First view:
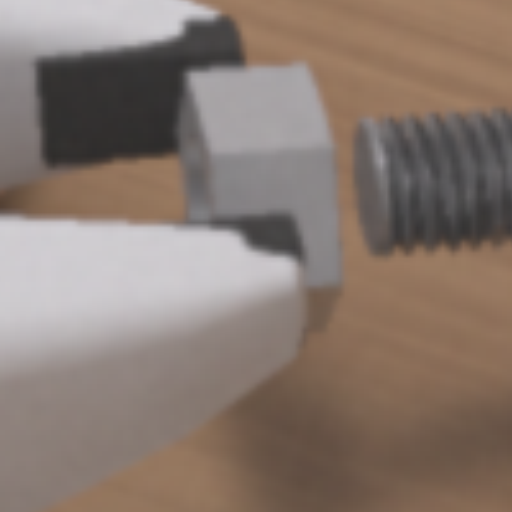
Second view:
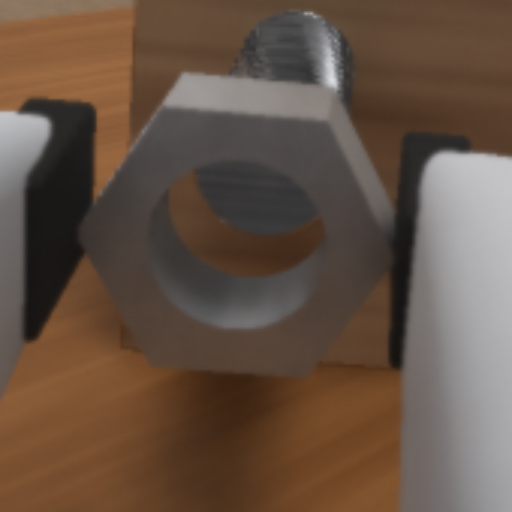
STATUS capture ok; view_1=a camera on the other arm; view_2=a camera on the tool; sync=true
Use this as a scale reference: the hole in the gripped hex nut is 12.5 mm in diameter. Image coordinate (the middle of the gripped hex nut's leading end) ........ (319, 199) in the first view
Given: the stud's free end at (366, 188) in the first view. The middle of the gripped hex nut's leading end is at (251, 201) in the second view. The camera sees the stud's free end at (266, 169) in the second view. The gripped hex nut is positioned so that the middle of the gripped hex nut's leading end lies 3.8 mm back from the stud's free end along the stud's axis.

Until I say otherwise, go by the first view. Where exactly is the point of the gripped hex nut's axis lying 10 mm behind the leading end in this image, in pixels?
(201, 208)
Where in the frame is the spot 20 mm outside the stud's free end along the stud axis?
(128, 205)
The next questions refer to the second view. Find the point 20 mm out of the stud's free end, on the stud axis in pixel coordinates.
(240, 258)
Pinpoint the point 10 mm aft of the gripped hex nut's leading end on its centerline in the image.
(237, 245)
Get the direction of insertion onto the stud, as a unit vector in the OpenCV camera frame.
[-0.07, -0.29, 0.95]
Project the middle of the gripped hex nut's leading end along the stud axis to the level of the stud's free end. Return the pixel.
(255, 186)
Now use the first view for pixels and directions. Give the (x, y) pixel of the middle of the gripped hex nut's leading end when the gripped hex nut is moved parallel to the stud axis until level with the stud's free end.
(363, 196)
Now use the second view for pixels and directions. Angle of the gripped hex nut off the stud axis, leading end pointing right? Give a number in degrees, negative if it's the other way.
0
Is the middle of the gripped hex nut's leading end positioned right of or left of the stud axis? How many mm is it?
0 mm
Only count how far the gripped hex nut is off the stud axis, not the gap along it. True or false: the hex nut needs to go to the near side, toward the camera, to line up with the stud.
True
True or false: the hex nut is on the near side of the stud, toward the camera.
False
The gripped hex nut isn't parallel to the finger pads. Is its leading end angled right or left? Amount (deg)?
0 deg
